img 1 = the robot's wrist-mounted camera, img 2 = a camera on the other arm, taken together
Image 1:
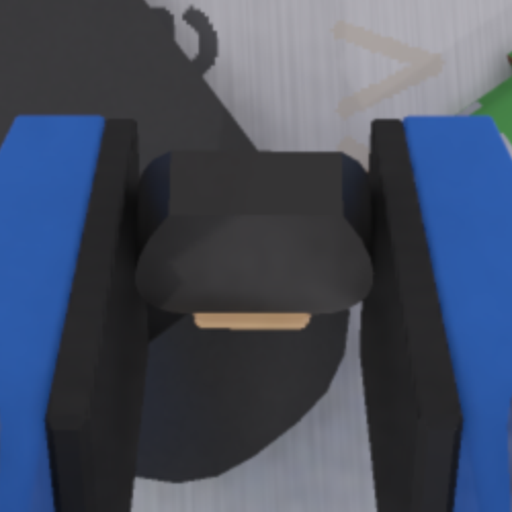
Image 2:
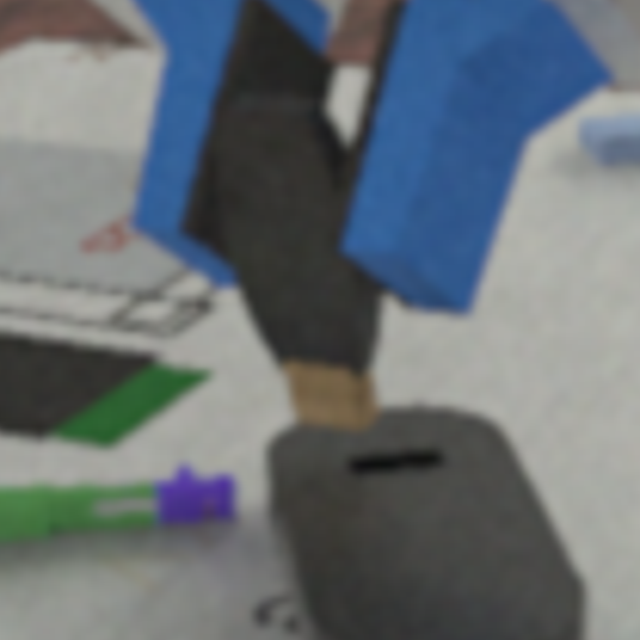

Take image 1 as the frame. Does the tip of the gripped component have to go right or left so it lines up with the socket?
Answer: Left
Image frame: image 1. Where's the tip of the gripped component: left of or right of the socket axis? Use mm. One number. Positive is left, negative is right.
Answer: -8
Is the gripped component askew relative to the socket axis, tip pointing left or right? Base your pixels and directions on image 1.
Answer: Left
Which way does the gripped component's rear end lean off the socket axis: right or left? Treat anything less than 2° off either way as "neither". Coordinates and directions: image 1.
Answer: Right
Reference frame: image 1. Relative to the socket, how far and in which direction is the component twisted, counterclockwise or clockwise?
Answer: It's twisted 36.9° clockwise.
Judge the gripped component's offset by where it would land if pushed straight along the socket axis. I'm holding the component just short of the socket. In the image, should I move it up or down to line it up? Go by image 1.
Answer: up
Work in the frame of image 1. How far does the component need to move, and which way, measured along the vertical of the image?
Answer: 1 mm toward the top
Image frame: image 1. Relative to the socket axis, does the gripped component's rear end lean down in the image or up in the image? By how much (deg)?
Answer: 11.4° up
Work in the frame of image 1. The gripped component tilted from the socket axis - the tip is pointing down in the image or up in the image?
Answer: Down
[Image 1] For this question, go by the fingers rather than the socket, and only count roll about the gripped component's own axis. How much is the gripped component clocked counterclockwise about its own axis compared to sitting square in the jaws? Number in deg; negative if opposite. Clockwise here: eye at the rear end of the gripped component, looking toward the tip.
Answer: -0.2
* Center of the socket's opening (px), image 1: (165, 291)
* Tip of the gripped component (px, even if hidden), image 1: (251, 304)
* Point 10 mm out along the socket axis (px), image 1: (153, 293)
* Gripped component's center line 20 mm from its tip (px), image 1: (253, 256)
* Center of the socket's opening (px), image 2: (395, 461)
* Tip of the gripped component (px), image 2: (337, 415)
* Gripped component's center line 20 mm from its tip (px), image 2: (306, 266)
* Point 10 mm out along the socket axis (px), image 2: (393, 381)
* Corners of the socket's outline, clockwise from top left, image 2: (344, 456), (439, 448), (447, 466), (351, 475)
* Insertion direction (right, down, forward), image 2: [0.04, 0.93, 0.37]
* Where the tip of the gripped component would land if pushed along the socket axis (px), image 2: (338, 446)
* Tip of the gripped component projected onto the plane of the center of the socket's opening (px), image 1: (253, 303)
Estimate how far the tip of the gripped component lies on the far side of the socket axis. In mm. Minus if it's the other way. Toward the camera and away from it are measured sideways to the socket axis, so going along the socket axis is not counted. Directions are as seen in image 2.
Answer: 5
